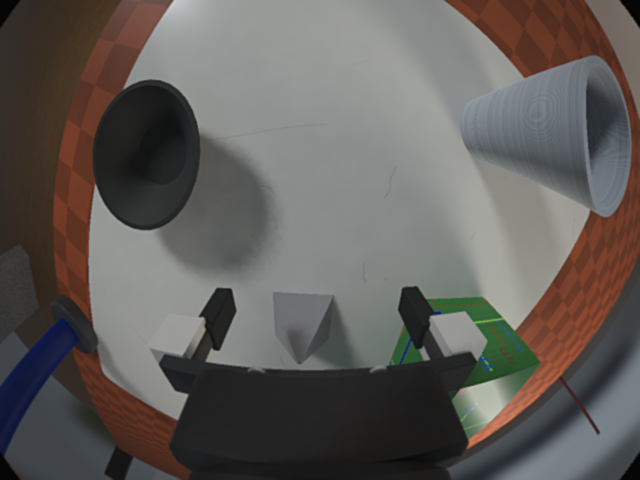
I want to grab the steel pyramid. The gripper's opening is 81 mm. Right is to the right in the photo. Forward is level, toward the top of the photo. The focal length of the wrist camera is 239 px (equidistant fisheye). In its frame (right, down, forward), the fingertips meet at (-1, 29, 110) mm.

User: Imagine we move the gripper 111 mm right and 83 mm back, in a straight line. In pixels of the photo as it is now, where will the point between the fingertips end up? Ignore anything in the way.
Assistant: (461, 376)

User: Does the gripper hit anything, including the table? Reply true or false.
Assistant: true

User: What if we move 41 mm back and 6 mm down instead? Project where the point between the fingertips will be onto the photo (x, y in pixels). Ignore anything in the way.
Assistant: (317, 351)

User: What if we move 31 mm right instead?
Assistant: (382, 300)
